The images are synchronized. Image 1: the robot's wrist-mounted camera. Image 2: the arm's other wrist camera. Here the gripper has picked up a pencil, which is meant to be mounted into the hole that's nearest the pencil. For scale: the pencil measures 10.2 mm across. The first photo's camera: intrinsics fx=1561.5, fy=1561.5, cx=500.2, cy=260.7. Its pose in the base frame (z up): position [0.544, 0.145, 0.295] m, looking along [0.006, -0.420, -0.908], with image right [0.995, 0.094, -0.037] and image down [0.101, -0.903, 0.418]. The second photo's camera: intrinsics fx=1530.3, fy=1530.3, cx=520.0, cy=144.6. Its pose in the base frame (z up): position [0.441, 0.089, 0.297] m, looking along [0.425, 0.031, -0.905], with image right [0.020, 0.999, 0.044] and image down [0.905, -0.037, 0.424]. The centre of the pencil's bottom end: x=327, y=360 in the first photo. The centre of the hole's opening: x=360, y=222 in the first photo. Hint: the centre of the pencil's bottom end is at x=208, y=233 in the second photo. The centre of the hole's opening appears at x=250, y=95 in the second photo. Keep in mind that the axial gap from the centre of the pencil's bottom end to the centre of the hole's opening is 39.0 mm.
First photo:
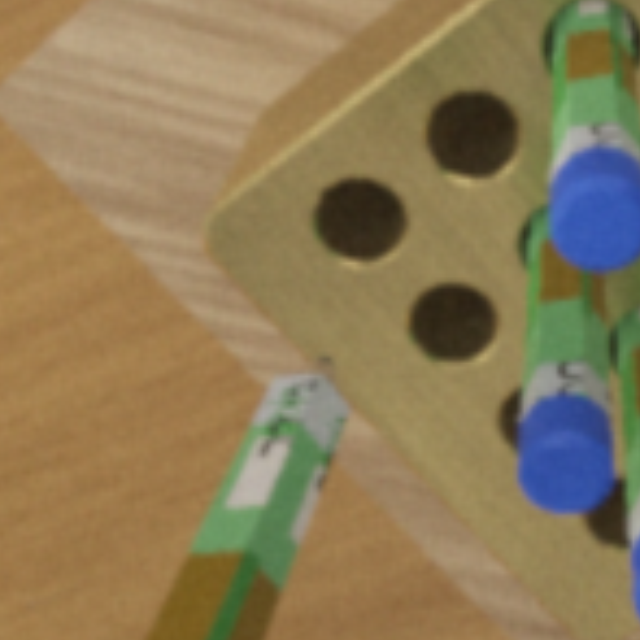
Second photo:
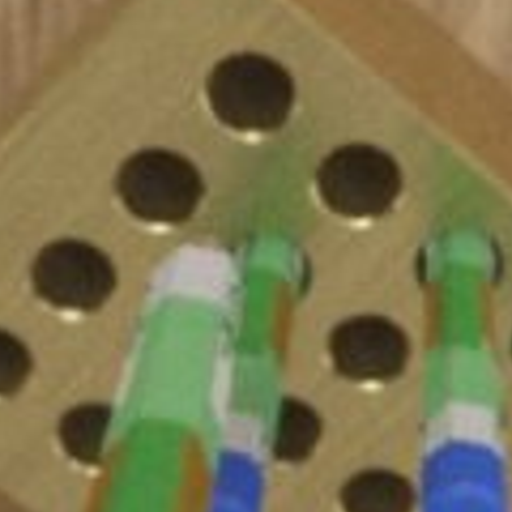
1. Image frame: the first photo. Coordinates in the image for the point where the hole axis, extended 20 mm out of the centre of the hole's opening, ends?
x=341, y=285
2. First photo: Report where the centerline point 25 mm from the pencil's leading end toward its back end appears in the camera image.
x=281, y=466
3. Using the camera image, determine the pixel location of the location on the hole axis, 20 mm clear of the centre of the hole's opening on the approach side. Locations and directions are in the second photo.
x=232, y=156
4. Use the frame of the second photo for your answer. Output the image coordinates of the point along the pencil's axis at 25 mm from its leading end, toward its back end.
x=186, y=338
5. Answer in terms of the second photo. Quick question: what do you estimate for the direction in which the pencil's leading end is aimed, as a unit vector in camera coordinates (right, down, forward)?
[-0.10, -0.38, 0.92]
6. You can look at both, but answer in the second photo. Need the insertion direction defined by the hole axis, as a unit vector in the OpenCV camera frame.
[-0.04, -0.42, 0.90]
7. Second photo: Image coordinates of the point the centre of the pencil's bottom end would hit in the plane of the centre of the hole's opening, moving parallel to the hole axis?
x=247, y=101
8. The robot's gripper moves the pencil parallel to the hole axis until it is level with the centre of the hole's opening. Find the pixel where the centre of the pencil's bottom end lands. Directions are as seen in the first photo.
x=366, y=226
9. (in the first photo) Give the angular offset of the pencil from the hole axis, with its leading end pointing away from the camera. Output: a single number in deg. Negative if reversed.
2
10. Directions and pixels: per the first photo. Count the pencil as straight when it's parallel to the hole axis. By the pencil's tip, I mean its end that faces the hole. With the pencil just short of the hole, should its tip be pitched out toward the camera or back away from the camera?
Out toward the camera
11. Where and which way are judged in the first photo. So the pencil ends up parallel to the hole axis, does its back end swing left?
No
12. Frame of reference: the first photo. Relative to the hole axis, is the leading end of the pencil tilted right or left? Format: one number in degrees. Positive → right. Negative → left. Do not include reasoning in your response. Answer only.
3
